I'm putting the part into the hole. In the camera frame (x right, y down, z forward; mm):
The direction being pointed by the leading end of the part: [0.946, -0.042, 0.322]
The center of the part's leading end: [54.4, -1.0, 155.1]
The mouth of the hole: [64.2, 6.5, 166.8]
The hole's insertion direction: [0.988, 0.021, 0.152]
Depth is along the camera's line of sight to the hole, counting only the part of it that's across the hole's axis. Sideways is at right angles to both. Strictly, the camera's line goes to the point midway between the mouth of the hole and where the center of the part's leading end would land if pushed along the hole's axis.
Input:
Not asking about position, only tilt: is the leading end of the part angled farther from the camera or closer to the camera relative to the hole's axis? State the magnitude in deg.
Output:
10° farther
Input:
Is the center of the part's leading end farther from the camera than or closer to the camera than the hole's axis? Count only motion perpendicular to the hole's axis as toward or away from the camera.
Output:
Closer
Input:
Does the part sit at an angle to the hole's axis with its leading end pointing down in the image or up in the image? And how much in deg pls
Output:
4° up
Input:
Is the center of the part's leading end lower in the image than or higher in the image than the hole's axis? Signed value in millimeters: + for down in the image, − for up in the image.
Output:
-7
